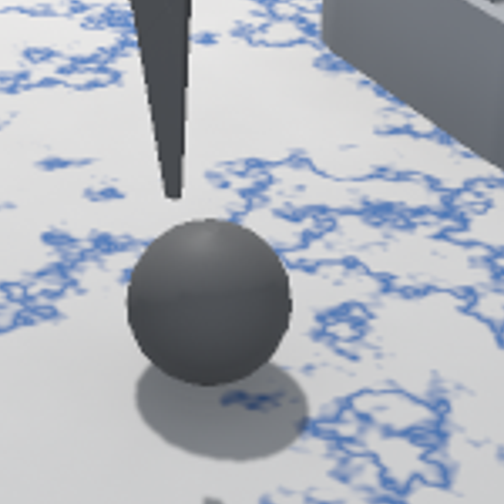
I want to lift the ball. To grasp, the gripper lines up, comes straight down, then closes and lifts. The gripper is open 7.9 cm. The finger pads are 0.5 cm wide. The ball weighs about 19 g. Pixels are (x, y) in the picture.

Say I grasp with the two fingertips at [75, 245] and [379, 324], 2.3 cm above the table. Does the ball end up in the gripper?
Yes
